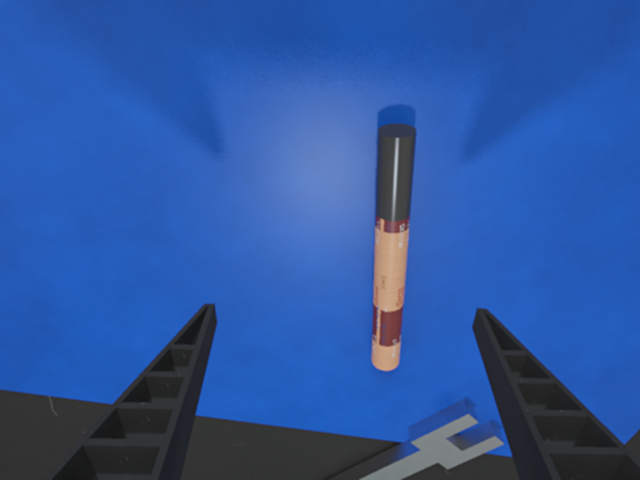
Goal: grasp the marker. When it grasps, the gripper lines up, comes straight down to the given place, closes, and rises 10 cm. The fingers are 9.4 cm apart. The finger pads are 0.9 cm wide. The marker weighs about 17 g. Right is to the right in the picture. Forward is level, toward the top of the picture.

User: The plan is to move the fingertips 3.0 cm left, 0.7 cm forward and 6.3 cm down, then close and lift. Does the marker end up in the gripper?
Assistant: No.

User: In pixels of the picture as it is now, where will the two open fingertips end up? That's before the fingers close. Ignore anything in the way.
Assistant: (175, 209) and (377, 212)

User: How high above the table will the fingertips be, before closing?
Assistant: 0.9 cm

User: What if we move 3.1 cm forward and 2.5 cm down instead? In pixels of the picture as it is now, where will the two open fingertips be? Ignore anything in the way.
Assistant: (218, 204) and (471, 208)

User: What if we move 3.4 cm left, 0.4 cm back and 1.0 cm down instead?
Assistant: (134, 302) and (378, 307)

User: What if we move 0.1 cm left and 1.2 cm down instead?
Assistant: (220, 291) and (464, 296)

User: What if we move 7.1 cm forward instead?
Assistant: (185, 126) and (519, 132)
